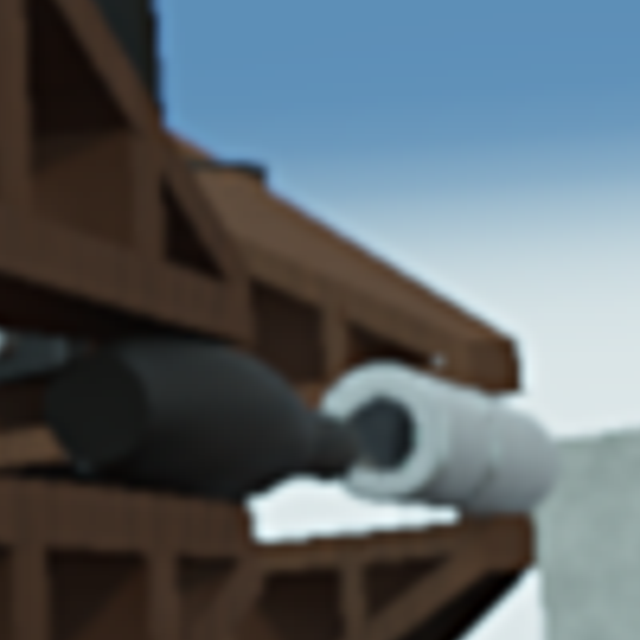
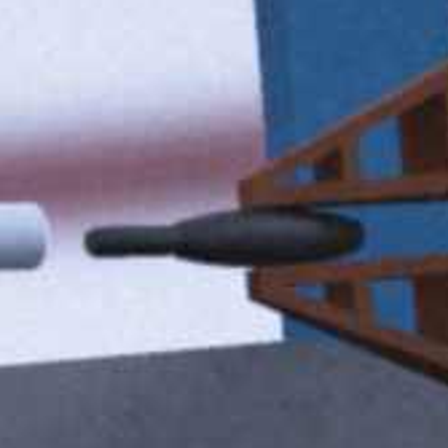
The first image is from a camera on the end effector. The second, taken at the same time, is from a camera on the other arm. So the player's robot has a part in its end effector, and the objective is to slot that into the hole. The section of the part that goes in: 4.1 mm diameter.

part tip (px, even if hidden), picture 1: [331, 450]
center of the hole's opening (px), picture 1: [380, 436]
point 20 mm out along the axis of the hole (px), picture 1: [291, 416]
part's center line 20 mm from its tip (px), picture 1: [231, 432]
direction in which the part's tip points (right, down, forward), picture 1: [0.18, 0.00, 0.98]
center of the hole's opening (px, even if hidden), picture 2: [35, 236]
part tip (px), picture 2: [89, 242]
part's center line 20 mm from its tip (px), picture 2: [226, 239]
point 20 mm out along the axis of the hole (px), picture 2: [176, 233]
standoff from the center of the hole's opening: 6.5 mm
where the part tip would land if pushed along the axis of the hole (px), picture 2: [41, 244]
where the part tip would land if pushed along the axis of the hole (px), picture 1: [358, 455]
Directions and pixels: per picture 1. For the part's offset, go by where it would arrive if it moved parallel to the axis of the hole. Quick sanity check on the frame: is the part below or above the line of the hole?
Below
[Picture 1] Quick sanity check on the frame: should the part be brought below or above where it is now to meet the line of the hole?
Above
